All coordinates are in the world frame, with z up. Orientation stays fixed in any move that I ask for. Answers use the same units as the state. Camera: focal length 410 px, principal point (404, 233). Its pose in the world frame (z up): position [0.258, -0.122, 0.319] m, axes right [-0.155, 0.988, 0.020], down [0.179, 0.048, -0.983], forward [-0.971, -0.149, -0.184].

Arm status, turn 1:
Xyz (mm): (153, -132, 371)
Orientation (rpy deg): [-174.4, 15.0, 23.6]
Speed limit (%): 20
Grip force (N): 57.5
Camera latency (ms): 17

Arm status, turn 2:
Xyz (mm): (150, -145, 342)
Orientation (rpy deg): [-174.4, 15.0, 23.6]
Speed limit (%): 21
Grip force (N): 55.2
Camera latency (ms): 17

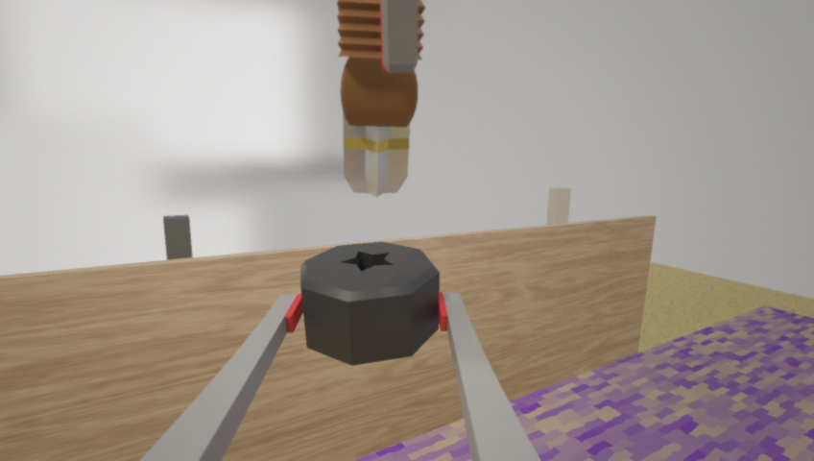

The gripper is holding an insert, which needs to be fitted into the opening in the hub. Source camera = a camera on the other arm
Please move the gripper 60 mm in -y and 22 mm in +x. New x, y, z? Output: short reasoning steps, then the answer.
Now at (150, -145, 342)
Move by (22, -60, 0)
x: 150 + 22 = 172
y: -145 - 60 = -205
z: 342 + 0 = 342
So: (172, -205, 342)
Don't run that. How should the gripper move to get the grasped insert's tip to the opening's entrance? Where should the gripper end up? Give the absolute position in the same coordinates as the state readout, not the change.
(136, -150, 318)
